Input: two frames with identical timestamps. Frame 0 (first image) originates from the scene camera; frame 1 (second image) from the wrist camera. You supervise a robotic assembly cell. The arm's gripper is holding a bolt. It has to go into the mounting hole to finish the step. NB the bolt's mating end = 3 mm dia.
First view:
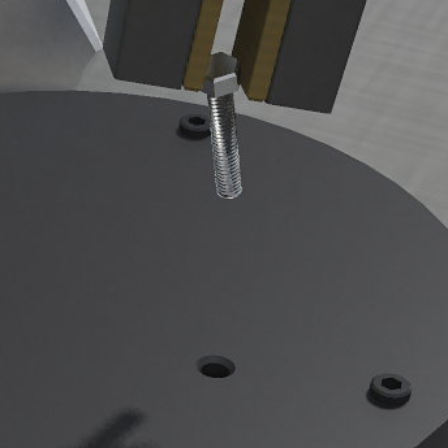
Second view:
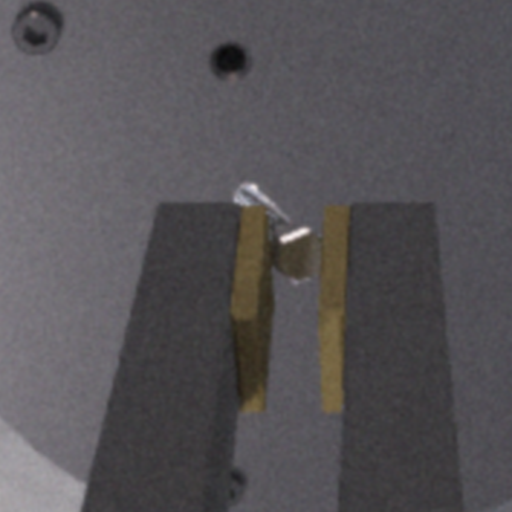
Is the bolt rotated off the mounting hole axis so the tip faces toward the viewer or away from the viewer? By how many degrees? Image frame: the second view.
away, 10°
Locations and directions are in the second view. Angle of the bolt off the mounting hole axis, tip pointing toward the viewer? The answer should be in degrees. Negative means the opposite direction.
-10
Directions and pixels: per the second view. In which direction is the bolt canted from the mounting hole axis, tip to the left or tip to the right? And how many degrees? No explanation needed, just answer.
left, 12°
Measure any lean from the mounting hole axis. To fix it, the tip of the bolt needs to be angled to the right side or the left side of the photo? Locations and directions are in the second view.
It needs to be angled to the right side.
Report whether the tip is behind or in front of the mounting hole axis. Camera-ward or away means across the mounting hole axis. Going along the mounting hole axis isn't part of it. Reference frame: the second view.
behind
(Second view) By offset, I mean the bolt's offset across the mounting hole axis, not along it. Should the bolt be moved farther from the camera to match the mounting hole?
No
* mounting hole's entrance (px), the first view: (215, 366)
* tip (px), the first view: (229, 191)
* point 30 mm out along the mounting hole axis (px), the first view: (240, 151)
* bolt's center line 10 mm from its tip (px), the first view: (223, 127)
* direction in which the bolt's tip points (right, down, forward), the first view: [0.15, 0.70, 0.69]
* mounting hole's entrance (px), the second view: (231, 61)
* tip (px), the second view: (247, 197)
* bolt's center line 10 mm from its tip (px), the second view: (274, 226)
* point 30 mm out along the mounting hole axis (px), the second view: (253, 194)
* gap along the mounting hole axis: 21.9 mm
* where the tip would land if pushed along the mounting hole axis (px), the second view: (232, 101)
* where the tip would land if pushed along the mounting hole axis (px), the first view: (212, 344)
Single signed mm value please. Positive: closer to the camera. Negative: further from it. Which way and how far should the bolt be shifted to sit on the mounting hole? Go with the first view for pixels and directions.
4.7
